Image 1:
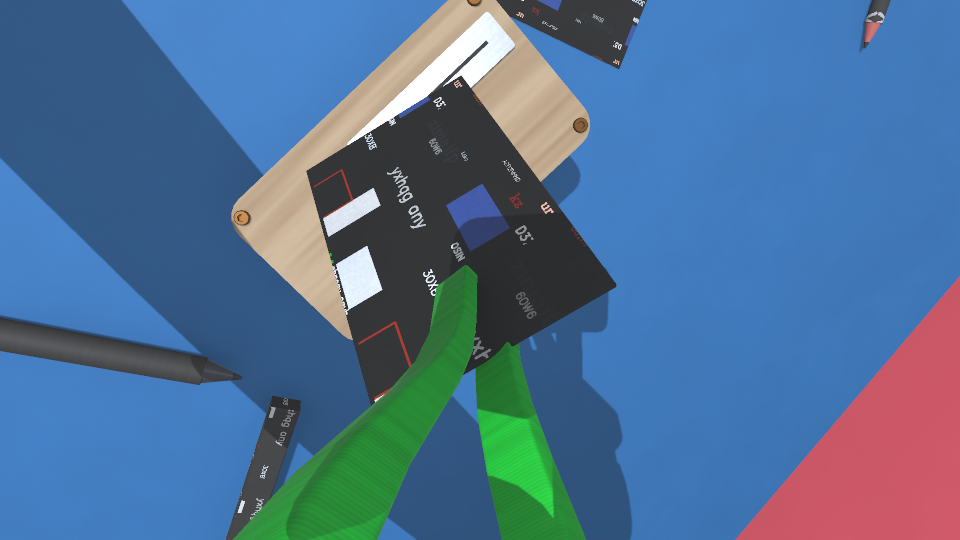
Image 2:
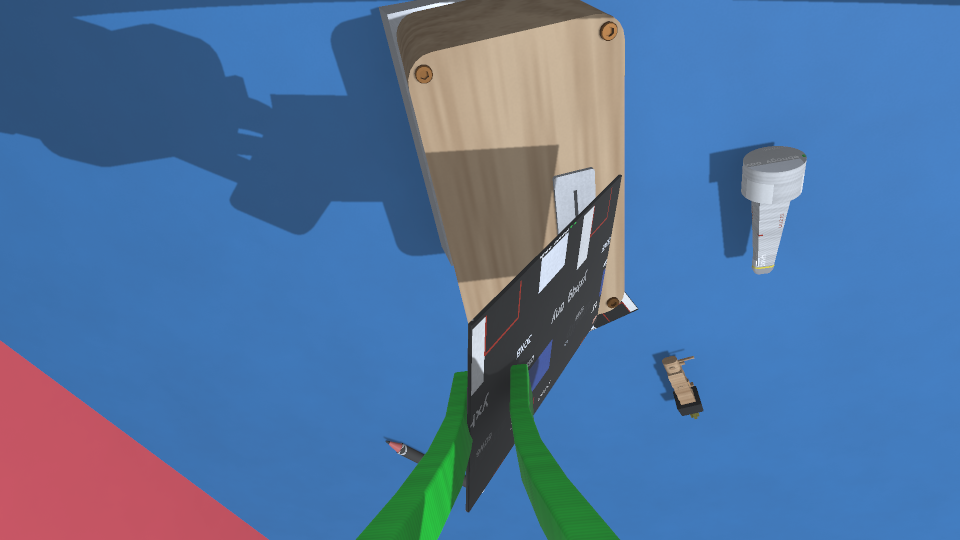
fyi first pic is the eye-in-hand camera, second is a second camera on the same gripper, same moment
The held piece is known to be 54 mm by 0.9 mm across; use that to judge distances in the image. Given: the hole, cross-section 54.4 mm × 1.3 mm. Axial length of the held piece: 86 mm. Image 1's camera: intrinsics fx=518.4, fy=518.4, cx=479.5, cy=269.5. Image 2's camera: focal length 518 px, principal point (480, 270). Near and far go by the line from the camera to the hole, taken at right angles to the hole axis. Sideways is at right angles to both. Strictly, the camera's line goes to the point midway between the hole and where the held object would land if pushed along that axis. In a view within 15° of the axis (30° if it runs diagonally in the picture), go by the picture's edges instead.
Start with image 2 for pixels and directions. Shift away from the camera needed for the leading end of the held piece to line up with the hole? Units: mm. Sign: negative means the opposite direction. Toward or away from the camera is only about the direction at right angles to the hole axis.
19

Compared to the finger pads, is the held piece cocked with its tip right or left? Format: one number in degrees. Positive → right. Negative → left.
28.4

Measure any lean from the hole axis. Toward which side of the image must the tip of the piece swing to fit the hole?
Left

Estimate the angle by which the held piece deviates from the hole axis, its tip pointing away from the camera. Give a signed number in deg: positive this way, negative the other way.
29.5

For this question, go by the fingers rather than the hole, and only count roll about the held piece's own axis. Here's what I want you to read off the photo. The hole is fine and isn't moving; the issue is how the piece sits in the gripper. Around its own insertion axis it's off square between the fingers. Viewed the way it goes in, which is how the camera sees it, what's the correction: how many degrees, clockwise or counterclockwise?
13.6 degrees counterclockwise

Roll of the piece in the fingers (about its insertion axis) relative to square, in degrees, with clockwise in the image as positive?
13.6°

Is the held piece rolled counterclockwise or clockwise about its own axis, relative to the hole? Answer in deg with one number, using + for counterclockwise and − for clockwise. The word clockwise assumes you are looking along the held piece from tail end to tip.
-10.3
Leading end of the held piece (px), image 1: (383, 124)
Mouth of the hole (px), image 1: (431, 94)
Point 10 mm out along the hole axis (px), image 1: (431, 89)
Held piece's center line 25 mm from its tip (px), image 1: (407, 173)
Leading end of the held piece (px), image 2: (607, 253)
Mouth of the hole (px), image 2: (579, 249)
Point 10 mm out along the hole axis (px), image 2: (587, 264)
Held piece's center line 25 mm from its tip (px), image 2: (578, 289)
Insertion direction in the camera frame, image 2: [-0.18, -0.58, 0.79]
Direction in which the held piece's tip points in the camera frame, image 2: [0.51, -0.44, 0.74]
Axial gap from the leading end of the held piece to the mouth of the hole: 32 mm
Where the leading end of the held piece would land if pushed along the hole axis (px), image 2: (574, 206)
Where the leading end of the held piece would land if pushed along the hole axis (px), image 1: (390, 135)

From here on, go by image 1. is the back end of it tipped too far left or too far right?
right

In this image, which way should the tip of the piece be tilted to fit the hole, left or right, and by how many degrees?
Right, 16.8 degrees
